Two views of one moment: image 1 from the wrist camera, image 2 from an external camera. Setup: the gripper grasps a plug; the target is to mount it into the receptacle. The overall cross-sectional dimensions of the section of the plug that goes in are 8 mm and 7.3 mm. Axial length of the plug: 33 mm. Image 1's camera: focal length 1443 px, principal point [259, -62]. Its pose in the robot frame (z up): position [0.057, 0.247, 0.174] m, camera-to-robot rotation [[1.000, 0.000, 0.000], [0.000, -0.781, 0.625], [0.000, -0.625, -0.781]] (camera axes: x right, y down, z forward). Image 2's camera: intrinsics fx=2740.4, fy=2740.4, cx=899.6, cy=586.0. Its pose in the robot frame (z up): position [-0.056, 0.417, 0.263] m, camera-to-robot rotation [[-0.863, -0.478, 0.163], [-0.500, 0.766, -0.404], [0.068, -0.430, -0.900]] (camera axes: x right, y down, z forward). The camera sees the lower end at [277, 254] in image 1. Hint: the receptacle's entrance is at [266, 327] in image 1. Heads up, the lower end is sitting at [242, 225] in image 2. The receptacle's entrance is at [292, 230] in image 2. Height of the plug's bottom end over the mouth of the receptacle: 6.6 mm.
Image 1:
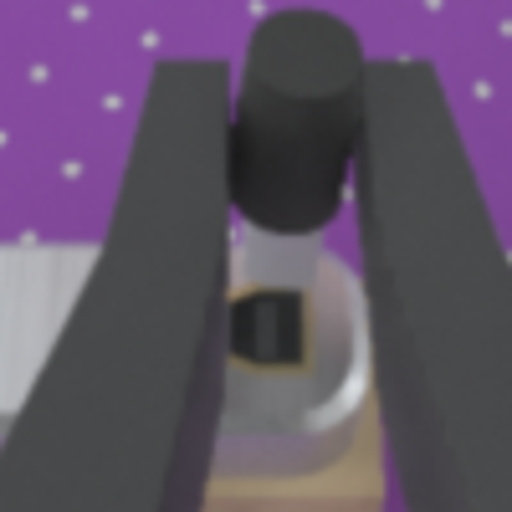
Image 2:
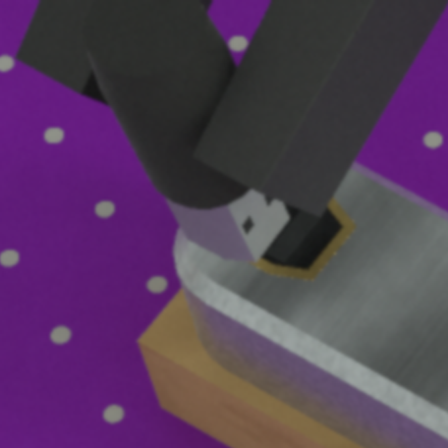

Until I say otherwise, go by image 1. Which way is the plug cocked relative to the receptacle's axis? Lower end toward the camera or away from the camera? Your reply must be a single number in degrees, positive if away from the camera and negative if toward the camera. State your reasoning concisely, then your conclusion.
If it were straight, the plug would be seen about 26° from end-on
It's seen about 32° from end-on
Its tail end leans 32 - 26 = 6° away from the camera, so its lower end points toward the camera
Answer: -6
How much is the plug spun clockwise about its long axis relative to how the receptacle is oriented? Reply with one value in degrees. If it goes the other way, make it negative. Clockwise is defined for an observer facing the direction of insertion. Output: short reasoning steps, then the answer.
Across its lower end, its midline runs from [242, 253] to [312, 255]
Matched to the receptacle, that would run from [242, 253] to [312, 255]
So it's rolled about 0°
Answer: 0
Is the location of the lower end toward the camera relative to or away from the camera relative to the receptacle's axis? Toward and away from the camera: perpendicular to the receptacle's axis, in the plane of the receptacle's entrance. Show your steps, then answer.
Image 1: lower end at [277, 254], receptacle at [266, 327]
Image 2: lower end at [242, 225], receptacle at [292, 230]
Let g be the gap along the axis, d the offset away from image 1's camera, and s the offset to the right in image 1
s ≈ 1.1 mm
In image 1 it looks 7.3 mm out along the axis: 0.4 g + 0.92 d - 0.01 s = 7.3
In image 2 it looks 1.4 mm out along the axis: 0.55 g - 0.56 d + 0.62 s = 1.4
Solving: g = 6.5 mm, d = 5.1 mm
Answer: away
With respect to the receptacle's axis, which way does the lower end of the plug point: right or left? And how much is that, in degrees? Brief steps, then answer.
Lower end at [277, 254]
30 mm back along its center line: [302, 75]
If it were straight, that would be at [280, 100]
The difference has a component of 21.3 px right
At about 11.27 px/mm, that's 21.3 / 11.27 = 1.9 mm
Its tail end leans asin(1.9 / 30) = 4° that way, so its lower end points left
Answer: 4° left
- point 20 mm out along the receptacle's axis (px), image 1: [267, 239]
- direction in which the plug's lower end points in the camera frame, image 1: [-0.06, 0.69, 0.72]
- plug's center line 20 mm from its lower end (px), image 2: [186, 111]
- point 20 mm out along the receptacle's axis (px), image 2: [264, 112]
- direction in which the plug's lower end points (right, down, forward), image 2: [0.03, 0.39, 0.92]
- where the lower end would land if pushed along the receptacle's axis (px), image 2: [252, 262]
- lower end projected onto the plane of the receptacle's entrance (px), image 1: [277, 282]
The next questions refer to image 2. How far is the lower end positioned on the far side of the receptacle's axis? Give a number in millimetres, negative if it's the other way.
-2.6
